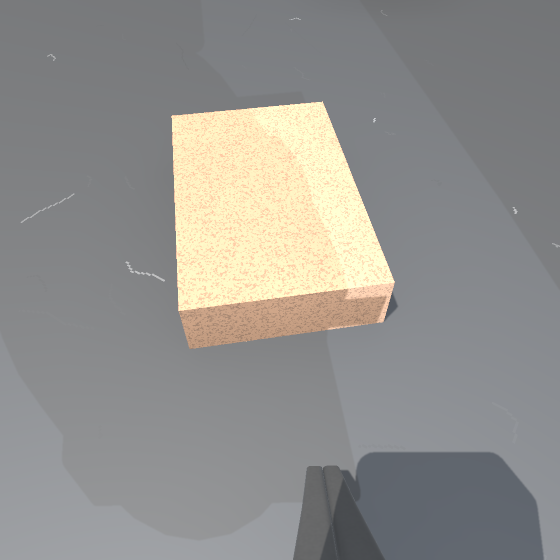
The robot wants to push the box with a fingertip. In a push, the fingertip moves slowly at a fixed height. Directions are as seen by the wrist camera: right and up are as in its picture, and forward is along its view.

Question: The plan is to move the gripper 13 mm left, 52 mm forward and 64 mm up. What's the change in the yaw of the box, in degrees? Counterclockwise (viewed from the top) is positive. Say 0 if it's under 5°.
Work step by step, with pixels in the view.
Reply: The push goes from (322, 482) to (273, 234).
In the view, it goes mostly up.
The center of mass is at (265, 207). Projected to the push's height, it's at (265, 202).
The push's line passes through the center of mass.
Pushing up, through the center of mass, slides it with almost no turn.
Answer: 0

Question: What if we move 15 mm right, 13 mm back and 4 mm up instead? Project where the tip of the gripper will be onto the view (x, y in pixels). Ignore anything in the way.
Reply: (400, 489)

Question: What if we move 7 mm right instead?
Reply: (350, 482)
